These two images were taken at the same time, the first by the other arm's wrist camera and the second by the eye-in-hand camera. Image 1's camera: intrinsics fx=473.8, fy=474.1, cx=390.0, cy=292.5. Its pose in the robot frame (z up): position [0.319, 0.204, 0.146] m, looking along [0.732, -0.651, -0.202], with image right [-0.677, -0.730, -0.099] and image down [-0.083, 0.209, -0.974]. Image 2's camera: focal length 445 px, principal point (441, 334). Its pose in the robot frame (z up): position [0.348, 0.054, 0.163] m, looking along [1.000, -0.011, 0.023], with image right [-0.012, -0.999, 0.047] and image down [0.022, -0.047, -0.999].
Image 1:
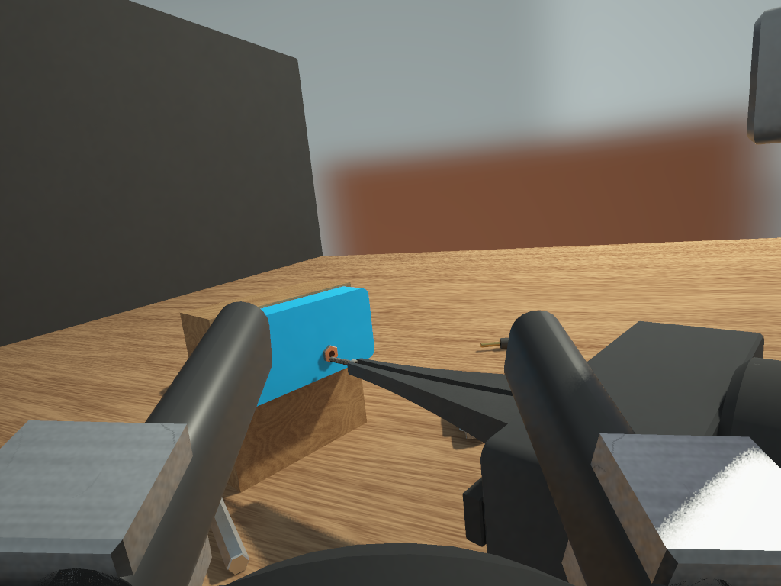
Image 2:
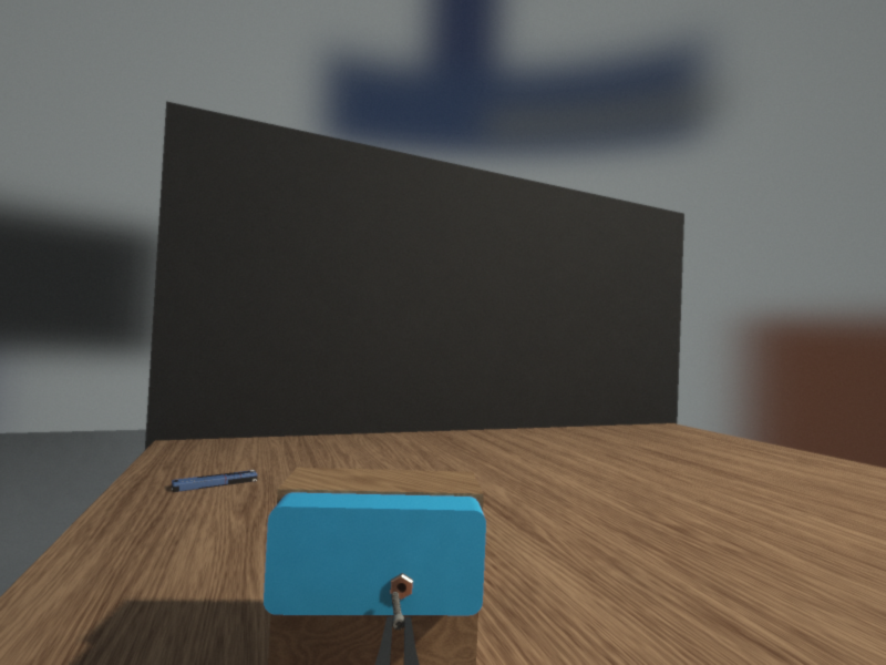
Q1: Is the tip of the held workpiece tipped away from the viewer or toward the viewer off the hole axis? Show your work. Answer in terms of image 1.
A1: If it were straight, the held workpiece would be seen about 41° from end-on
It's seen about 47° from end-on
Its back end leans 47 - 41 = 6° away from the viewer, so its tip points toward the viewer
Answer: Toward

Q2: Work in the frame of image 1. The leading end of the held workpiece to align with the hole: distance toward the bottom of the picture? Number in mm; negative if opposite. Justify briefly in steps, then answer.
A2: Tip at (331, 359), hole at (331, 354)
Gap along the axis ≈ 2.1 mm
Pushed straight in, it lands at (328, 358)
Its miss has a component of 5.1 px toward the bottom of the picture
Scale that way ≈ 1.82 px/mm
Offset = 5.1 / 1.82 = 2.8 mm
Answer: -2.8

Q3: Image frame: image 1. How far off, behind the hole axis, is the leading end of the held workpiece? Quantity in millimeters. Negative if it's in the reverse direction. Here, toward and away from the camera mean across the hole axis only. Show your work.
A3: Image 1: tip at (331, 359), hole at (331, 354)
Image 2: tip at (395, 595), hole at (401, 588)
Let g be the gap along the axis, d the offset away from image 1's camera, and s the offset downward in image 1
s ≈ 2.8 mm
In image 1 it looks 0.4 mm out along the axis: 0.65 g + 0.76 d - 0.01 s = 0.4
In image 2 it looks -2.5 mm across the axis (right is positive): 0.87 d - 0.5 s = -2.5
Solving: g = 2.1 mm, d = -1.3 mm
Answer: -1.3
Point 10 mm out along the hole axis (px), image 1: (343, 357)
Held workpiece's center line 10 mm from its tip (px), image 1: (344, 362)
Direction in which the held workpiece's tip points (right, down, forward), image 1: [-0.79, -0.07, 0.61]
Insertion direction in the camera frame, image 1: [-0.72, -0.07, 0.69]
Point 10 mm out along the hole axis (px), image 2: (401, 602)
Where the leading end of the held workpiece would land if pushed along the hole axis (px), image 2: (395, 592)
